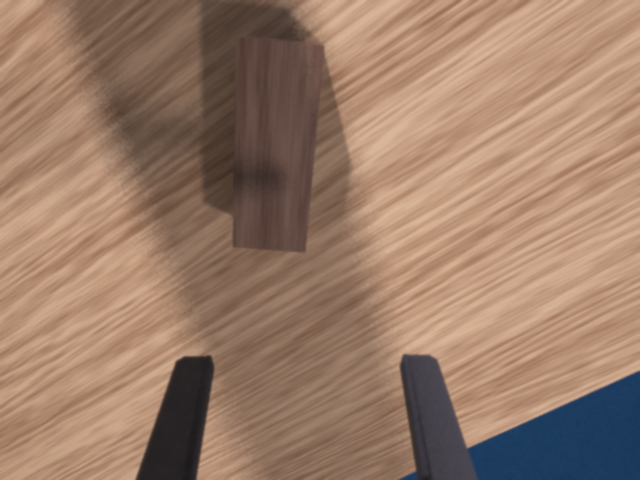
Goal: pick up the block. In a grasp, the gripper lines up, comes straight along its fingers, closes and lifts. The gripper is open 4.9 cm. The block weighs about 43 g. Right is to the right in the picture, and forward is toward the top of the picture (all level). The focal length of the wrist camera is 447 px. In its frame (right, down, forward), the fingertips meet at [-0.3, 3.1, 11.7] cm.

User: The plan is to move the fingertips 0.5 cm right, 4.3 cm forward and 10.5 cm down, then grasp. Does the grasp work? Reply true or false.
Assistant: false

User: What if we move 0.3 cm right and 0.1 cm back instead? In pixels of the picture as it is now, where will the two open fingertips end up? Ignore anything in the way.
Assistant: [225, 362] and [412, 361]

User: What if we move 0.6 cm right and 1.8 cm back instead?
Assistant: [240, 411] and [416, 410]

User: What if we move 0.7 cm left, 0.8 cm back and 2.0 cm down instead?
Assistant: [204, 338] and [363, 337]

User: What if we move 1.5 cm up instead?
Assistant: [200, 405] and [413, 403]

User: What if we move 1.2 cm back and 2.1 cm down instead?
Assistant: [228, 345] and [384, 344]

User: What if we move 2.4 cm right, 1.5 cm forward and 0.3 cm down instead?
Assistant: [306, 305] and [498, 304]

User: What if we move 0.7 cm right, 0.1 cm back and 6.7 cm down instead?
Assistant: [262, 249] and [385, 249]
